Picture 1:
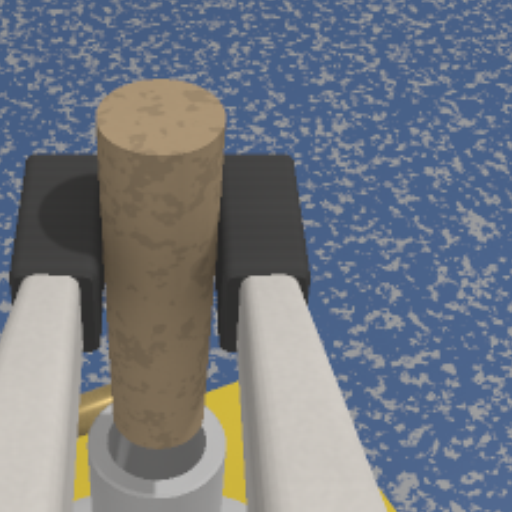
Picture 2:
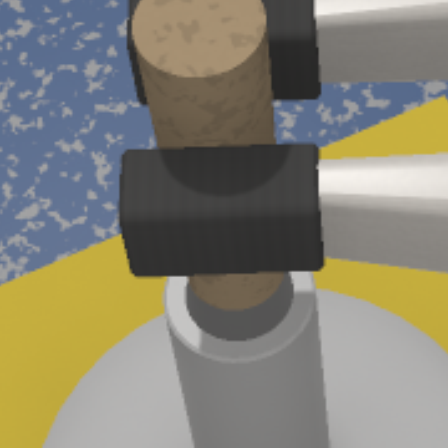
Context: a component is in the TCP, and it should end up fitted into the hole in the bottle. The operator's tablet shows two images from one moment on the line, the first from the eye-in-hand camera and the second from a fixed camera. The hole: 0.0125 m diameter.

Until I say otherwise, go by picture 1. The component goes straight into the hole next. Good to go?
Yes. It's lined up and straight, so slide it straight in.
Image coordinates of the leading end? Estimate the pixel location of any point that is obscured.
(158, 413)
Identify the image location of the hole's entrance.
(156, 440)
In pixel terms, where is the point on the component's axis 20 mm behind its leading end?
(159, 299)
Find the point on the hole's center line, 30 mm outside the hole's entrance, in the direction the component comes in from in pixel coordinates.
(156, 270)
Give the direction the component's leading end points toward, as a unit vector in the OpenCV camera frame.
[-0.01, 0.82, 0.58]
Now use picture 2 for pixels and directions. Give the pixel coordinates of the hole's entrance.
(239, 292)
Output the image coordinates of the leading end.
(235, 266)
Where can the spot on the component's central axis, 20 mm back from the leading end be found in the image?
(221, 169)
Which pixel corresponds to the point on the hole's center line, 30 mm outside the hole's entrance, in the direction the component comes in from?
(217, 147)
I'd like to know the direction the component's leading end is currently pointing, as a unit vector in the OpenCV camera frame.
[0.01, 0.58, 0.82]
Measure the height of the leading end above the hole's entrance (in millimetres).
5.5
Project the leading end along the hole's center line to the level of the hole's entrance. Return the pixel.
(239, 291)
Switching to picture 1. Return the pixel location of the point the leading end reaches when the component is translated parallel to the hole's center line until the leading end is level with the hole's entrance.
(158, 440)
